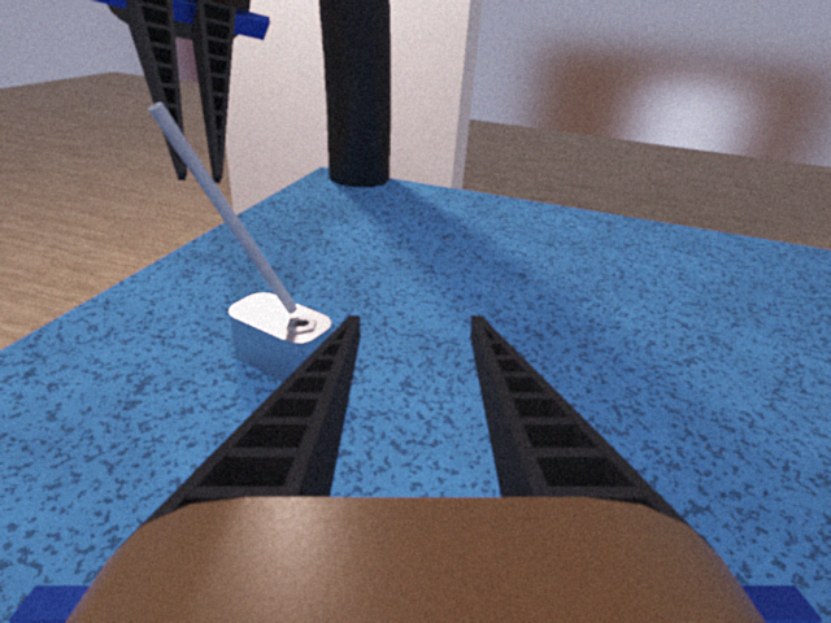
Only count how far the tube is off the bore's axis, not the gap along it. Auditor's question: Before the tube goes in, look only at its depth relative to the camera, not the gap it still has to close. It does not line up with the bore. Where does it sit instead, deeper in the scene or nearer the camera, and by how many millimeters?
Deeper in the scene, 12 mm

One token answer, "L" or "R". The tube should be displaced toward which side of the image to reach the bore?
R

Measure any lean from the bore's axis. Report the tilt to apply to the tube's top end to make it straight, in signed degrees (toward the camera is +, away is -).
-7°

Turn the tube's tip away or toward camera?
toward

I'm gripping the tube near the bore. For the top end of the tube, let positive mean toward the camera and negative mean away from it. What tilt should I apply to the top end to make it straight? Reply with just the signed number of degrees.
-7

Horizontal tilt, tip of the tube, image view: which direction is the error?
Right

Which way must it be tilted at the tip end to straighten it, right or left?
left

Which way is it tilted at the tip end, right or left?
right
